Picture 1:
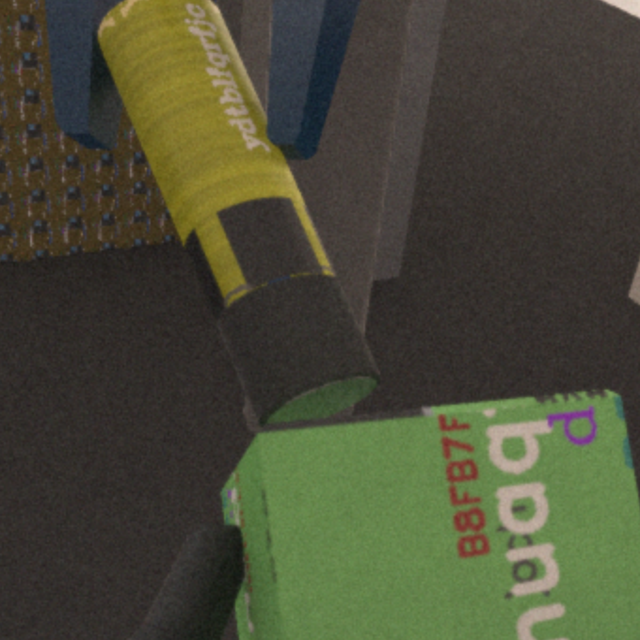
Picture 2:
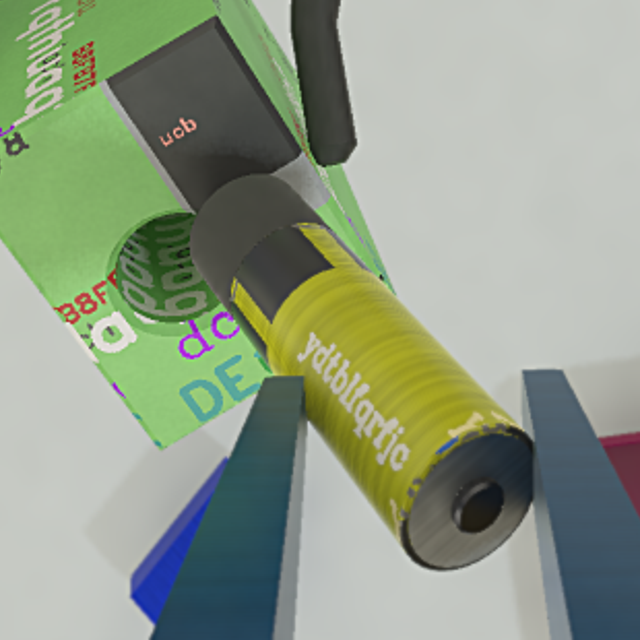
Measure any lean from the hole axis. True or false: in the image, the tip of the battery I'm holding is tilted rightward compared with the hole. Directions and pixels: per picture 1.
True
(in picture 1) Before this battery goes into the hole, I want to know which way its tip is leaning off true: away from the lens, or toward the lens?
Toward the lens
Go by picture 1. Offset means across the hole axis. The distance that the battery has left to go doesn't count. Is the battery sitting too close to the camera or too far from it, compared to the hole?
Too close
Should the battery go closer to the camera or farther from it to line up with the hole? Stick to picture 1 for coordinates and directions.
Farther
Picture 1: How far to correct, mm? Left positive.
-9.5 mm
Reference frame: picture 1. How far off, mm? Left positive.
9.5 mm
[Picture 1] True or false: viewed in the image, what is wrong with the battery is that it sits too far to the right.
False
